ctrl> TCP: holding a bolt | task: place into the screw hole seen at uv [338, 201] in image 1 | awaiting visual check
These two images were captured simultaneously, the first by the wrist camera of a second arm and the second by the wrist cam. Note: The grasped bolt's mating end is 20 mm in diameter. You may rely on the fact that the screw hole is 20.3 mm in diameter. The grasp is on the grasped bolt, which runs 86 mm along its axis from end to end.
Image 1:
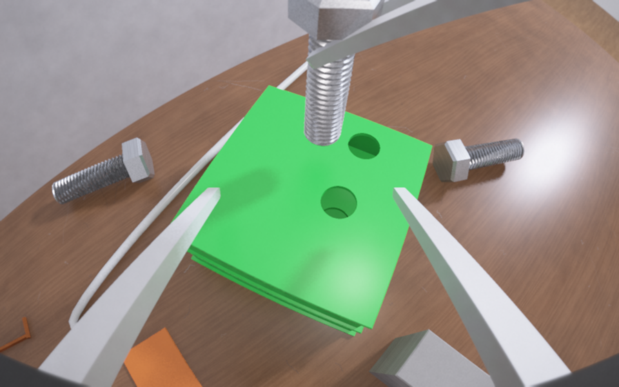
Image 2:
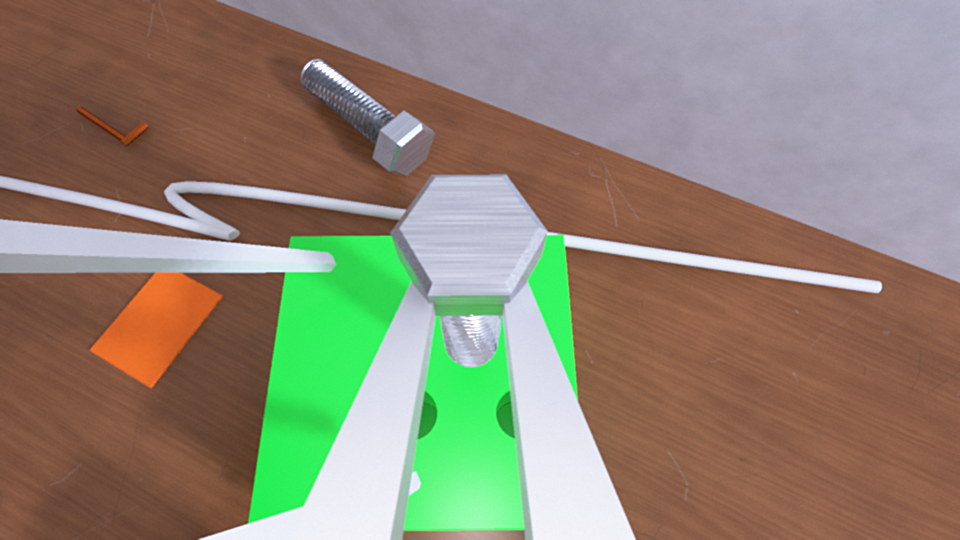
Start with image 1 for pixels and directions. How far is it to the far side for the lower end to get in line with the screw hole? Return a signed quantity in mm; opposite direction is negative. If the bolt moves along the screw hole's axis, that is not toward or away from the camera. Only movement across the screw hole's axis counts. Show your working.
Image 1: lower end at (322, 132), screw hole at (338, 201)
Image 2: lower end at (471, 342), screw hole at (411, 413)
Let g be the gap along the axis, d the offset away from image 1's camera, and s the offset to the right in image 1
s ≈ -15.4 mm
In image 1 it looks 33.6 mm out along the axis: 0.47 g + 0.88 d + 0.08 s = 33.6
In image 2 it looks 31.3 mm across the axis (right is positive): 0.95 d - 0.31 s = 31.3
Solving: g = 21.8 mm, d = 27.9 mm
Answer: -27.9

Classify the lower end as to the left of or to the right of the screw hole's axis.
Left
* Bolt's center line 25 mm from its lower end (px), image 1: (326, 99)
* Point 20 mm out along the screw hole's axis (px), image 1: (343, 183)
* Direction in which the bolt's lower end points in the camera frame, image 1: [-0.04, 0.48, 0.88]
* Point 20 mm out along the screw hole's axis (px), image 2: (405, 403)
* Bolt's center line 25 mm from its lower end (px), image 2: (470, 319)
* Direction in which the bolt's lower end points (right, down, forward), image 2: [0.00, 0.42, 0.91]
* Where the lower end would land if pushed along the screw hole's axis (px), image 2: (471, 358)
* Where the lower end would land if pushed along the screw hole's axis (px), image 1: (319, 155)
